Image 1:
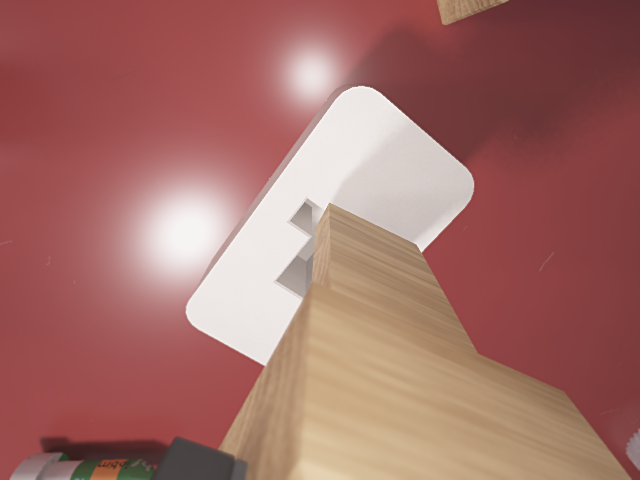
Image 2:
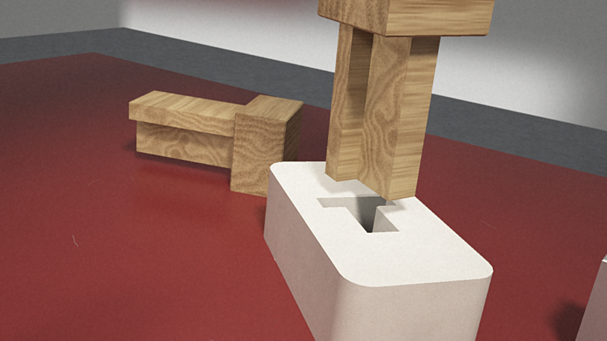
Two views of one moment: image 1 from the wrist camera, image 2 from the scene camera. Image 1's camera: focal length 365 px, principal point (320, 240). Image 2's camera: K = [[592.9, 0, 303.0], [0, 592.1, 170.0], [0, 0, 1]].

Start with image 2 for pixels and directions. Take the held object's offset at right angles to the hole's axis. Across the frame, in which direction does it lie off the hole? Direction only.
right
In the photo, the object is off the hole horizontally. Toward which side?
The right side
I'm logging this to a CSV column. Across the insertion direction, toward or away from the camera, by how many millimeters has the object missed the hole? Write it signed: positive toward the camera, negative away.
-14.5
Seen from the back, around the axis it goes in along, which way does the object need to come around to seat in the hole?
Clockwise
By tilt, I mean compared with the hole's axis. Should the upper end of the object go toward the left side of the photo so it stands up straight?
No
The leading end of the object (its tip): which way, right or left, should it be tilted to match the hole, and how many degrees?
Left, 2°
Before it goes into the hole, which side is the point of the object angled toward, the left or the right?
It's angled toward the right.
